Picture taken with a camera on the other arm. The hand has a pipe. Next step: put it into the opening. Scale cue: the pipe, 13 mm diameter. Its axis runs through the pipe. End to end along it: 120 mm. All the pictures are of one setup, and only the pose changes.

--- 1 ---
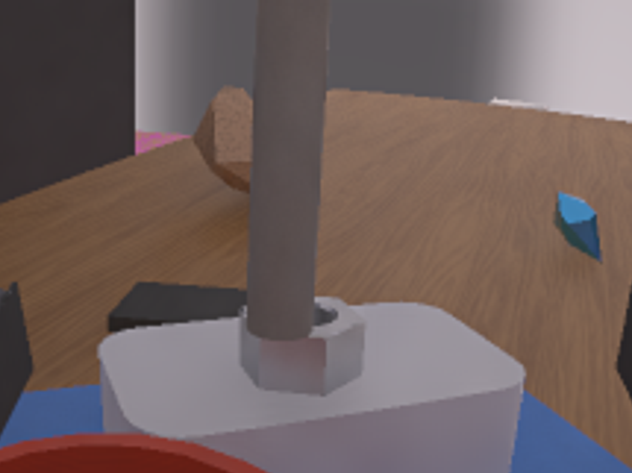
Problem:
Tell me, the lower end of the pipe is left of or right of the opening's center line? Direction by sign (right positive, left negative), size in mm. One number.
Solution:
-4.5
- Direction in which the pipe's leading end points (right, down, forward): [-0.05, 0.93, 0.37]

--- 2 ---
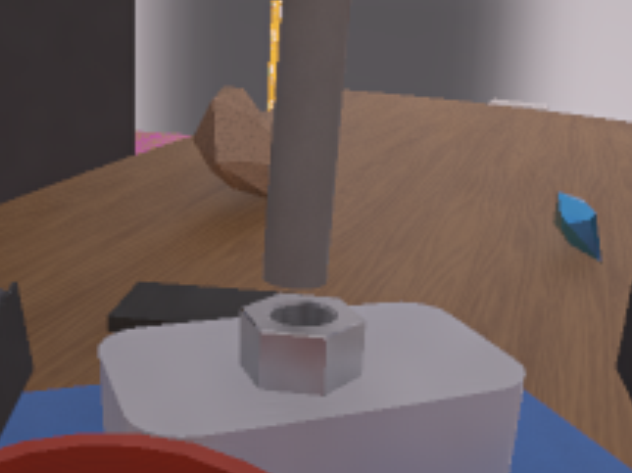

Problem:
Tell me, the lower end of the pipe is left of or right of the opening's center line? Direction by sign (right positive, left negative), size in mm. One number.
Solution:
-1.8
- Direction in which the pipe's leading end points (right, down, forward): [-0.08, 0.95, 0.31]

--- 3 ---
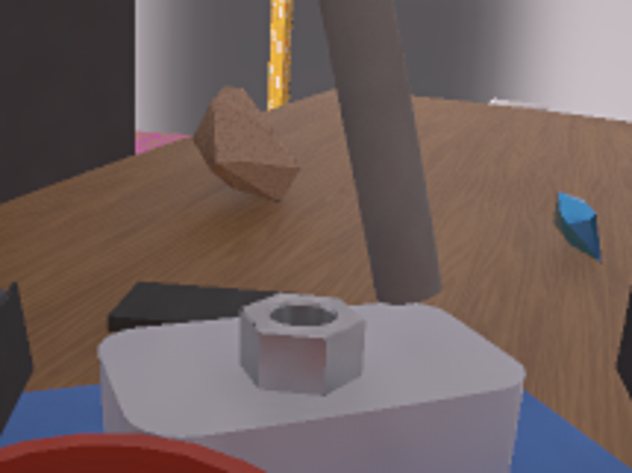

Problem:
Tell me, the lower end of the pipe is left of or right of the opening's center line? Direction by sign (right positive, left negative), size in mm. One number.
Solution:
20.9
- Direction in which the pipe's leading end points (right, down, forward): [0.19, 0.91, 0.37]

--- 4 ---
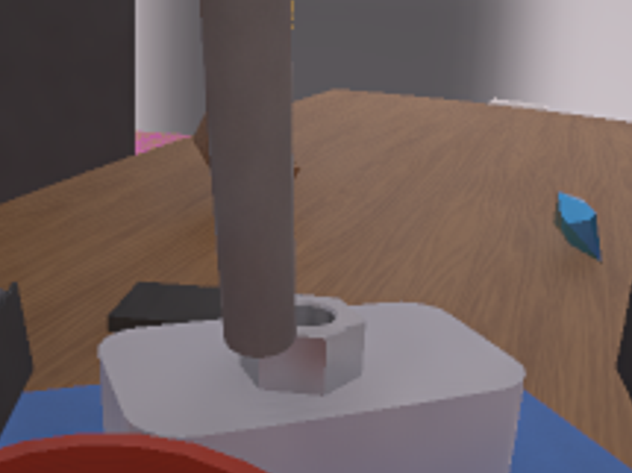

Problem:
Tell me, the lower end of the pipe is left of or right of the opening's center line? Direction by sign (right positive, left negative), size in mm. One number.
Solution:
-7.9
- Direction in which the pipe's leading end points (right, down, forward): [0.00, 0.80, 0.60]

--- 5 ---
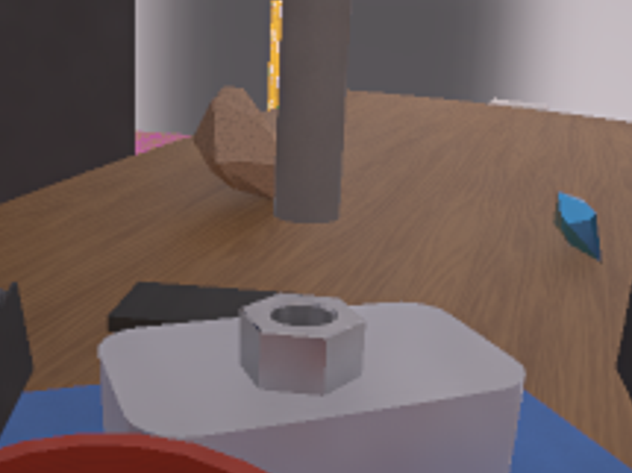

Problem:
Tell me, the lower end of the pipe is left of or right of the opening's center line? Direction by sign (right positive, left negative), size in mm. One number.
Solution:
0.0
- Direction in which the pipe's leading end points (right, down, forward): [-0.05, 0.93, 0.35]
